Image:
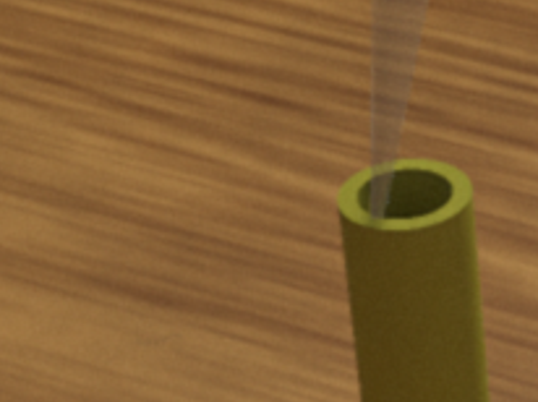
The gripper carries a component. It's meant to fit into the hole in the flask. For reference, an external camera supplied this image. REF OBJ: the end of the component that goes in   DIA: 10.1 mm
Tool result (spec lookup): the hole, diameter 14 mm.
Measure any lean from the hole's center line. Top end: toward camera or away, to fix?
toward

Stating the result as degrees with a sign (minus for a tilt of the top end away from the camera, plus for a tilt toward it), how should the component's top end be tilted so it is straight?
+4°

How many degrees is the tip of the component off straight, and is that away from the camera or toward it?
4°, toward the camera

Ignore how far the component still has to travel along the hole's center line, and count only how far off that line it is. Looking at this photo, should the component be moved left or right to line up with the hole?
It should be moved right.

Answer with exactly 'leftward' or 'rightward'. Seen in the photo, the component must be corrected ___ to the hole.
rightward

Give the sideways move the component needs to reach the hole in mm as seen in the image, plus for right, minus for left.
+4.2 mm

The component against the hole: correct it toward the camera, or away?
away

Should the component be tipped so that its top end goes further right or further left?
left
